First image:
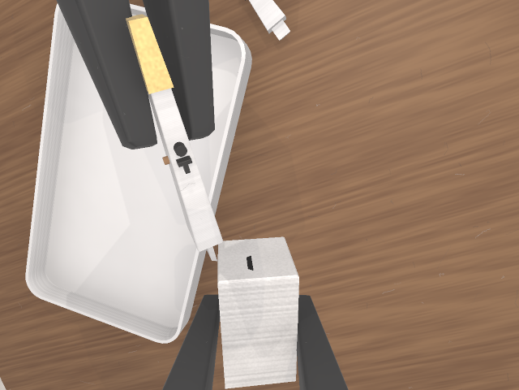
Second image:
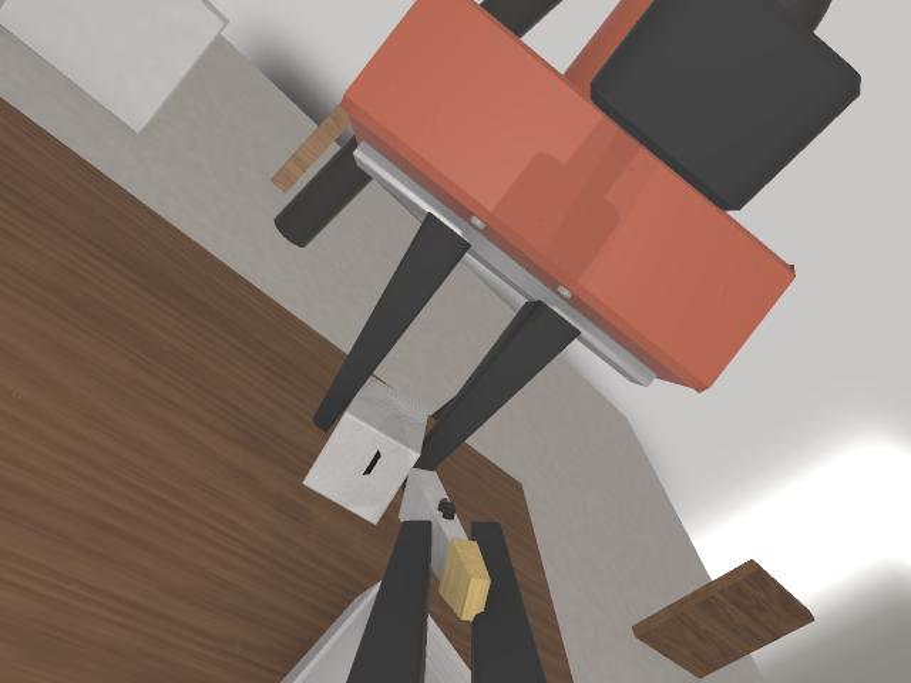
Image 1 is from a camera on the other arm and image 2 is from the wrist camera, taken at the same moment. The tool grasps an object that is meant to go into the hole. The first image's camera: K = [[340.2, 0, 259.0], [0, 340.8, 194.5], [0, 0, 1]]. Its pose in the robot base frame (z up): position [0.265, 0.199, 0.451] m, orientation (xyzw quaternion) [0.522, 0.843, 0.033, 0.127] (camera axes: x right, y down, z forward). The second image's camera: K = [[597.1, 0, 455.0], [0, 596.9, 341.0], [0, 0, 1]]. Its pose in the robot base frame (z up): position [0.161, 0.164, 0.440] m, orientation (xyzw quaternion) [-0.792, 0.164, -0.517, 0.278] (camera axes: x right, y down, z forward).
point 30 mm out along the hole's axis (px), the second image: [354, 510]
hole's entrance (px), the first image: [249, 262]
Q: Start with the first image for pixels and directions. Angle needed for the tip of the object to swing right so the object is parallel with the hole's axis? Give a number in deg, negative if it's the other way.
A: -8.8
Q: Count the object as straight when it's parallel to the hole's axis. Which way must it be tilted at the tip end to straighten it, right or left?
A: left
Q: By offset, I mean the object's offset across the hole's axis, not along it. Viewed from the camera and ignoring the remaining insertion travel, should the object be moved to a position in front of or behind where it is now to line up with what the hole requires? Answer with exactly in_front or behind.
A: behind
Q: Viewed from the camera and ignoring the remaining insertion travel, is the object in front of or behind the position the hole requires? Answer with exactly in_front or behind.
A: in_front
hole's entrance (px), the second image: [372, 463]
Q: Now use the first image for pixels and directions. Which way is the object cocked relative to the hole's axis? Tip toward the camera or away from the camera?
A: away
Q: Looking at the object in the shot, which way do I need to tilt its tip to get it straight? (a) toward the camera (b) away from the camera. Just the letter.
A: a
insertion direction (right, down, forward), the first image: [0.02, 0.93, 0.36]
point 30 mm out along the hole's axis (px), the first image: [247, 179]
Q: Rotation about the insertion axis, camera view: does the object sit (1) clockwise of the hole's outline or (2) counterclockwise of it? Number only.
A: 2
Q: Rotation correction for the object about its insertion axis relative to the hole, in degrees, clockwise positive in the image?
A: +16.9
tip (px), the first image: [210, 253]
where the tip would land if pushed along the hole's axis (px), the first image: [212, 270]
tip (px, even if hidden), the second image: [412, 485]
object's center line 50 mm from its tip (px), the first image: [163, 104]
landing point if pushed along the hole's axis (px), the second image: [414, 476]
